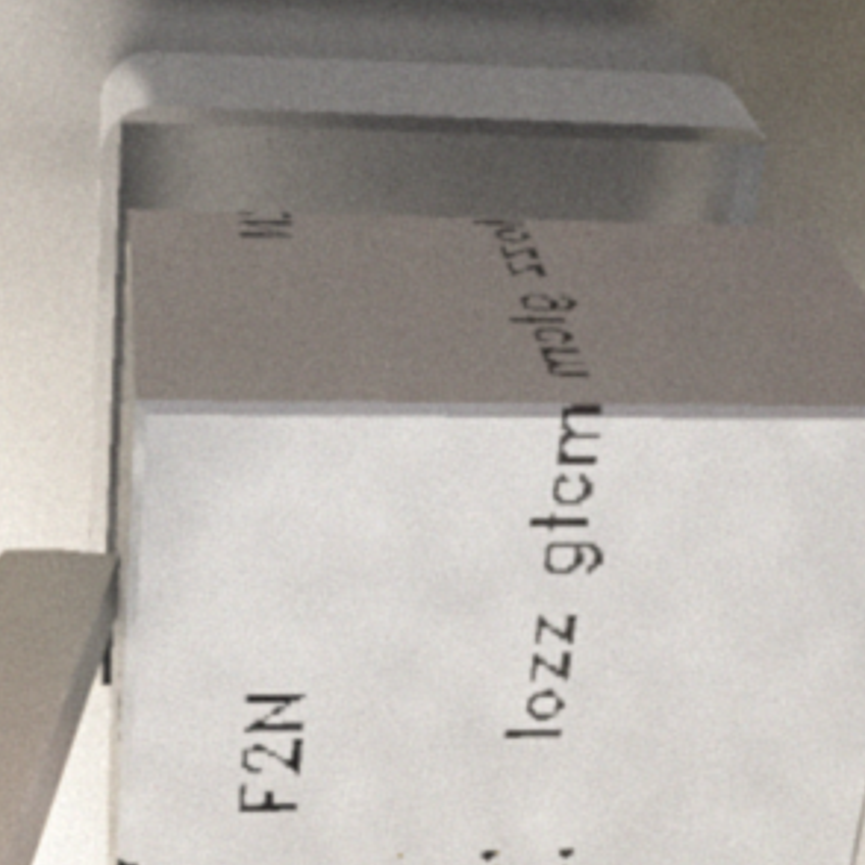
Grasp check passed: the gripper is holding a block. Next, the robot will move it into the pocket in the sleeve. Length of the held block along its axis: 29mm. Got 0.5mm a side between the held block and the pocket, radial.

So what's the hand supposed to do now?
Move the block 1 mm away from the viewer. Then guide it straight in.

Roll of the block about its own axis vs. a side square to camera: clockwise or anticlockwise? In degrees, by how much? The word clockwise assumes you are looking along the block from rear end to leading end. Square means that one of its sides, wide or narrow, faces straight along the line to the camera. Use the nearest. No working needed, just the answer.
clockwise, 18°

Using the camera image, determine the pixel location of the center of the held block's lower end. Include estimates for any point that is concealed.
x=451, y=516

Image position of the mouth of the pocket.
x=425, y=421

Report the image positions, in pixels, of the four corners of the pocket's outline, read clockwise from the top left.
x=120, y=121, x=766, y=145, x=685, y=677, x=101, y=685

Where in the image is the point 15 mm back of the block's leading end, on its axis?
x=482, y=628

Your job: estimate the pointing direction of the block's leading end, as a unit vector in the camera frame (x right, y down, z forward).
[-0.18, -0.40, 0.90]

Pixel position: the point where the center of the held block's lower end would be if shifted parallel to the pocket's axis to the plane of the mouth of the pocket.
x=425, y=416
